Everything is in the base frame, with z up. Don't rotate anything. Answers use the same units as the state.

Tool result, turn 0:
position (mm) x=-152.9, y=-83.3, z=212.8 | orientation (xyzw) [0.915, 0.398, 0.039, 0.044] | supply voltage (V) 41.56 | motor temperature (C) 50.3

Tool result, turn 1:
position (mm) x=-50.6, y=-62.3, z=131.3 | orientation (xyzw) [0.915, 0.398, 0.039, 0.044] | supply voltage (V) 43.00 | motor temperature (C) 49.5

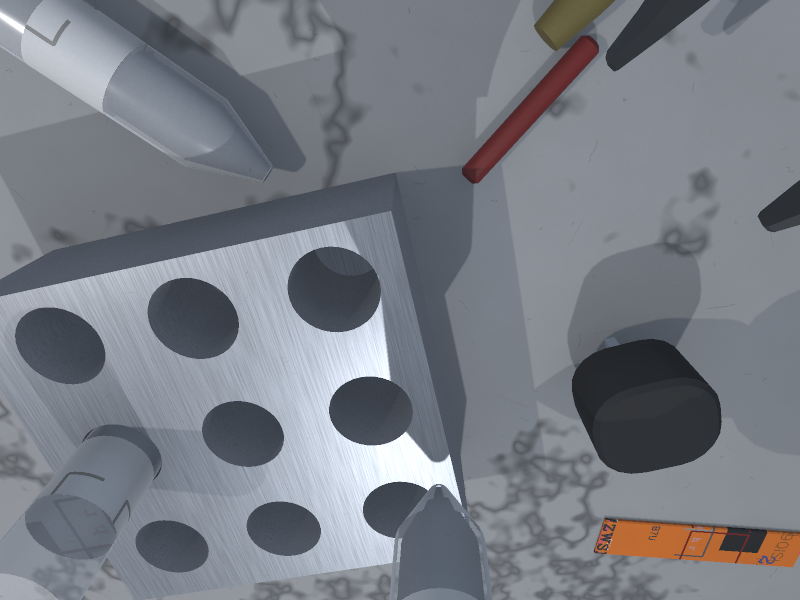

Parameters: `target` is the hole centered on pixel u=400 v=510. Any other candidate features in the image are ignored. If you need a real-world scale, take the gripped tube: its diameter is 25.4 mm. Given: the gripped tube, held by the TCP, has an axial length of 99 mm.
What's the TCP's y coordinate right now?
-62.3
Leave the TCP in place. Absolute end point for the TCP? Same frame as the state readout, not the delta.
x=-50.6, y=-62.3, z=131.3
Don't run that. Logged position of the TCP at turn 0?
x=-152.9, y=-83.3, z=212.8
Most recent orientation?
[0.915, 0.398, 0.039, 0.044]
